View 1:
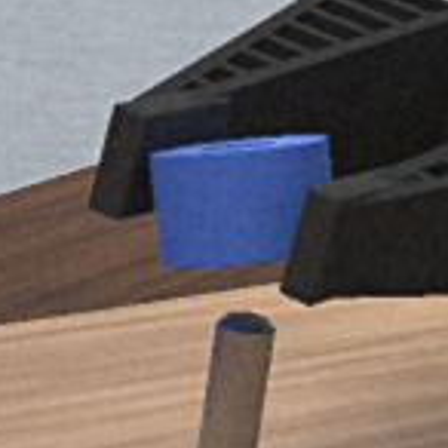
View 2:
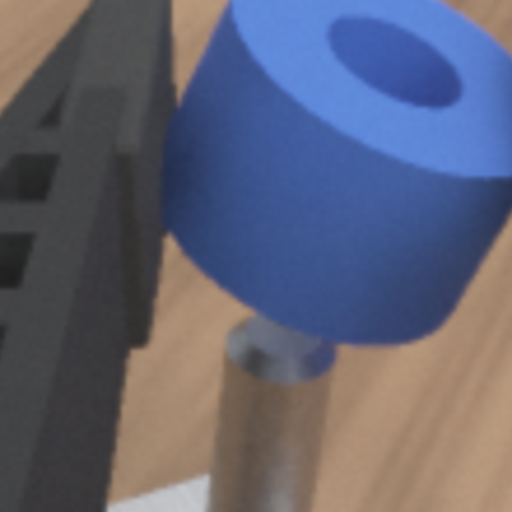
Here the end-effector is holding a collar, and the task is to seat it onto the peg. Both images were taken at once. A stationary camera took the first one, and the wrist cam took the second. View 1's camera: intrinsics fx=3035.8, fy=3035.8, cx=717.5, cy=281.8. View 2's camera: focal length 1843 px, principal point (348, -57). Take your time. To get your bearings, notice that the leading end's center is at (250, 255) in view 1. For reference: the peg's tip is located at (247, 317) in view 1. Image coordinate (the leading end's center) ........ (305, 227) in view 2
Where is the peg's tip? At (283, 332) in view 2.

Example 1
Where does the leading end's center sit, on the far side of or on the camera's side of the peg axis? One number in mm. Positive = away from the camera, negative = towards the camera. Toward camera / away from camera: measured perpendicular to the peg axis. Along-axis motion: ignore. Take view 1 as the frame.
-0.4
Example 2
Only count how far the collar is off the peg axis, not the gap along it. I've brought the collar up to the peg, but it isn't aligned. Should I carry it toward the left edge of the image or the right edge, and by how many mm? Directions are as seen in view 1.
The right edge, 1.0 mm
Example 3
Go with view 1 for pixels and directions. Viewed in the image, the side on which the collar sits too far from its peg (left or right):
Left
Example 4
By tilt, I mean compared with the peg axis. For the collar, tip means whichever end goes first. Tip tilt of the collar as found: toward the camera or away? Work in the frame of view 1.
As found, the tip is tilted 9° toward the camera.
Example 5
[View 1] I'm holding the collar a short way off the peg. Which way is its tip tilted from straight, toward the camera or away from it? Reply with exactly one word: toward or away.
toward
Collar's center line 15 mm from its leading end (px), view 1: (240, 163)
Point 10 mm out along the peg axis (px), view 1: (256, 257)
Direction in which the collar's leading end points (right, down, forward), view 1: [0.09, 0.99, 0.12]
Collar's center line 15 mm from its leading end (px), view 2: (380, 88)
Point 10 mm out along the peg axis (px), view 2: (297, 236)
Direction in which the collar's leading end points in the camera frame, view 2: [-0.41, 0.81, 0.41]
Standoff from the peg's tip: 10.3 mm
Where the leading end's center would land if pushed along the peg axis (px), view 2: (291, 326)
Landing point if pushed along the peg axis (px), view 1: (241, 316)
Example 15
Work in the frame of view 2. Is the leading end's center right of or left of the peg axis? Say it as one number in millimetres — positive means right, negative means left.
0.6
